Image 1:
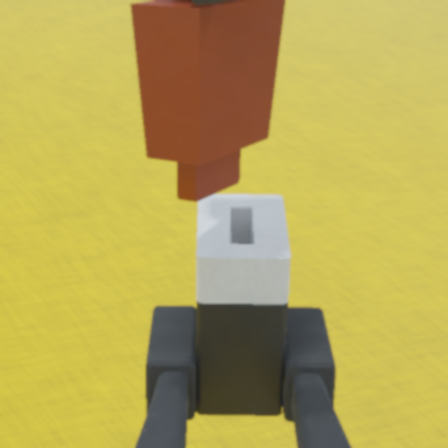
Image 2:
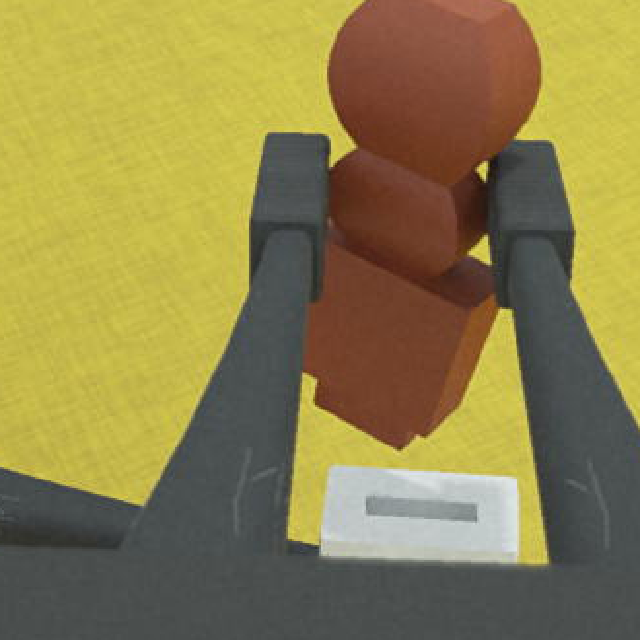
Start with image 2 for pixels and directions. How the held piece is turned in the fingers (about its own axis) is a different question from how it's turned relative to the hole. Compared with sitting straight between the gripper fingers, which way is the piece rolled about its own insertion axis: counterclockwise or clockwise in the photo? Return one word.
clockwise
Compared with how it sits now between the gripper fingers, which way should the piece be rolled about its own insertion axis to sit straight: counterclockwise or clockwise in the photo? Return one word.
counterclockwise
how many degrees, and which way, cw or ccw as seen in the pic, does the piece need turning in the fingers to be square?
32° ccw
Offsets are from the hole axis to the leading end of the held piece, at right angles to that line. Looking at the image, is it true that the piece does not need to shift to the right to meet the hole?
No
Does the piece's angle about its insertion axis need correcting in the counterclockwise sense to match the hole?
Yes.
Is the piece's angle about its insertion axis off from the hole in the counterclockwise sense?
No.
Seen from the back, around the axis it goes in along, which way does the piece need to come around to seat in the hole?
Counterclockwise
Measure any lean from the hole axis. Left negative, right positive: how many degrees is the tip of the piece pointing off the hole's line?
-8°
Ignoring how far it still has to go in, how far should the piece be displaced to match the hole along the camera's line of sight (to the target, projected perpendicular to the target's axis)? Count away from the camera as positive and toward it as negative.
-4.6 mm
